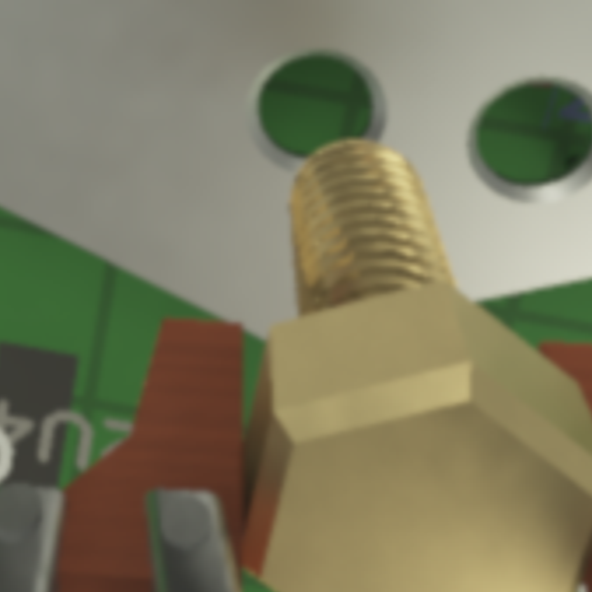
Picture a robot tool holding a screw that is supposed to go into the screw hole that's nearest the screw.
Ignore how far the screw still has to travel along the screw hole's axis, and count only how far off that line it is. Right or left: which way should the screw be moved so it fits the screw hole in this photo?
left

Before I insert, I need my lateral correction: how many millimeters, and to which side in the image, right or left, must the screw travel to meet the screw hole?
3.6 mm, left

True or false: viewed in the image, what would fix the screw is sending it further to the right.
False
